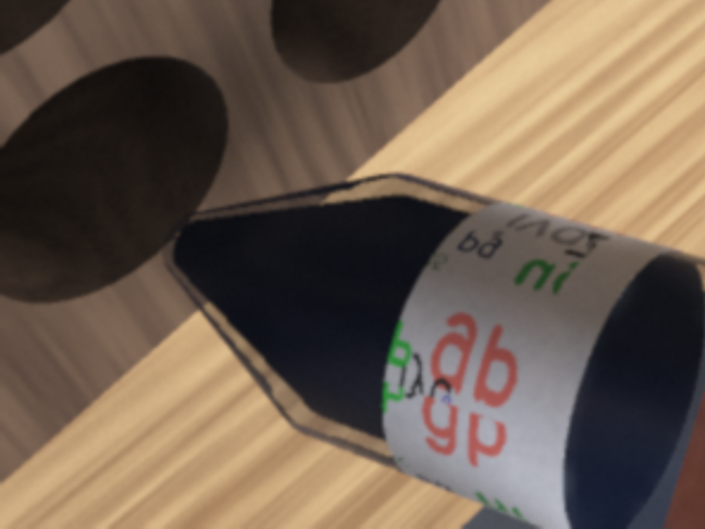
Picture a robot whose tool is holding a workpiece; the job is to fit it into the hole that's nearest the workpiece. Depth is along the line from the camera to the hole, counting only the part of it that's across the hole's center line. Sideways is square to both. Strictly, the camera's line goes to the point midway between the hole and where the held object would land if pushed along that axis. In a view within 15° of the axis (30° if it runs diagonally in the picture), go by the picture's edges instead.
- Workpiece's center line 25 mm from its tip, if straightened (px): (365, 388)
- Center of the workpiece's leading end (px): (187, 243)
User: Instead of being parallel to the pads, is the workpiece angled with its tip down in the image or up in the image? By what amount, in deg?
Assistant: 16° down
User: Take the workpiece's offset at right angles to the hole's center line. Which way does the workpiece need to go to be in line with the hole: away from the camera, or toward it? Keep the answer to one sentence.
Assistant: It needs to go toward the camera.
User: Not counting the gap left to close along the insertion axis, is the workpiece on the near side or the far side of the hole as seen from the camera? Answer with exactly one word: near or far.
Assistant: far
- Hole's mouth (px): (108, 180)
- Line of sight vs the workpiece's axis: 49°
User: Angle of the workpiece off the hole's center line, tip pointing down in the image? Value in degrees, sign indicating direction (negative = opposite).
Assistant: 15
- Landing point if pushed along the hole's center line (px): (117, 187)
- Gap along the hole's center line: 11.0 mm
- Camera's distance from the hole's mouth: 14.9 cm
